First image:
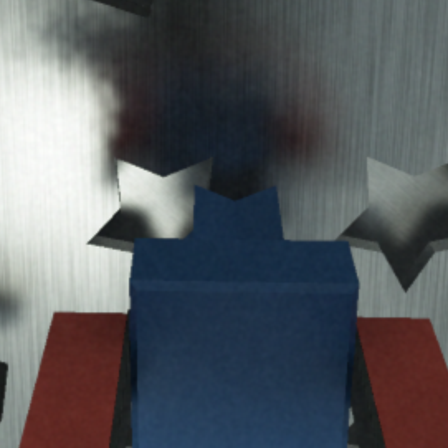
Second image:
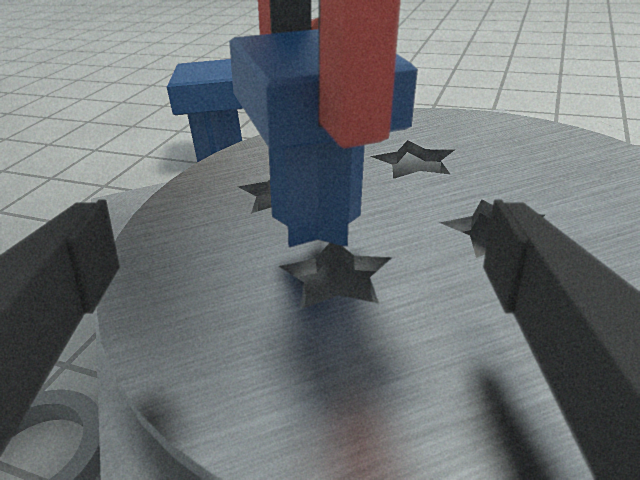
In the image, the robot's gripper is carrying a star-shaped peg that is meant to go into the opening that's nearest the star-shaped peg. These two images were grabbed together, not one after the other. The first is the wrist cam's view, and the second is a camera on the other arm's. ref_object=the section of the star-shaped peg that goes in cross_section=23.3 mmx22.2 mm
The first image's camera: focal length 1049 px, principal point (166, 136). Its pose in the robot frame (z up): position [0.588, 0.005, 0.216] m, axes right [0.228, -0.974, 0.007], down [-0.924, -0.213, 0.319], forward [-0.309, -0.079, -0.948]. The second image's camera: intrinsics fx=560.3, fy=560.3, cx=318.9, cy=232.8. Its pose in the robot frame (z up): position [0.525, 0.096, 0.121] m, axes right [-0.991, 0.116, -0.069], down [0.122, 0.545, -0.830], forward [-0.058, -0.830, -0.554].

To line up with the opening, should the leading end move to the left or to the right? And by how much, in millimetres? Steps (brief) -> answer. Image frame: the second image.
Leading end at (316, 226), opening at (336, 273)
Gap along the axis ≈ 6.2 mm
Pushed straight in, it lands at (318, 246)
Its miss has a component of 15.8 px to the left
Scale that way ≈ 3.92 px/mm
Offset = 15.8 / 3.92 = 4.0 mm
=> right, 4.0 mm
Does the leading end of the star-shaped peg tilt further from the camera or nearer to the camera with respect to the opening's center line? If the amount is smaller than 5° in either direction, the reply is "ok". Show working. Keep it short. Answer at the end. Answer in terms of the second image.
Leading end at (316, 226)
30 mm back along its center line: (317, 117)
If it were straight, that would be at (307, 116)
The difference has a component of 1.1 px nearer to the camera
At about 1.68 px/mm, that's 1.1 / 1.68 = 0.7 mm
Its tail end leans asin(0.7 / 30) = 1° that way, so its leading end points further from the camera
=> ok
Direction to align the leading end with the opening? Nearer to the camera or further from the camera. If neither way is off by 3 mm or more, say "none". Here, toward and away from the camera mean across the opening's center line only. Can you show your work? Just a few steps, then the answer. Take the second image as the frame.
The second image: leading end at (316, 226), opening at (336, 273)
The first image: leading end at (234, 233), opening at (163, 220)
Let g be the gap along the axis, d the offset away from the second image's camera, and s the offset to the right in the second image
s ≈ -4.0 mm
In the second image it looks 12.2 mm out along the axis: 0.79 g + 0.61 d + 0.01 s = 12.2
In the first image it looks 12.7 mm across the axis (right is positive): 0.95 d - 0.32 s = 12.7
Solving: g = 6.2 mm, d = 12.0 mm
=> nearer
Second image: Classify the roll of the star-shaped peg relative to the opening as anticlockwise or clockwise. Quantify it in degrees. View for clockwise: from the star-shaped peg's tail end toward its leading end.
0°
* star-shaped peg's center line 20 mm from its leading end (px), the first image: (236, 289)
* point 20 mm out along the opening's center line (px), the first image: (164, 267)
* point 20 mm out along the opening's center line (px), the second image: (331, 203)
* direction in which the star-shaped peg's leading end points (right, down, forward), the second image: [-0.01, 0.82, 0.57]
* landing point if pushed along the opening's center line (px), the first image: (231, 219)
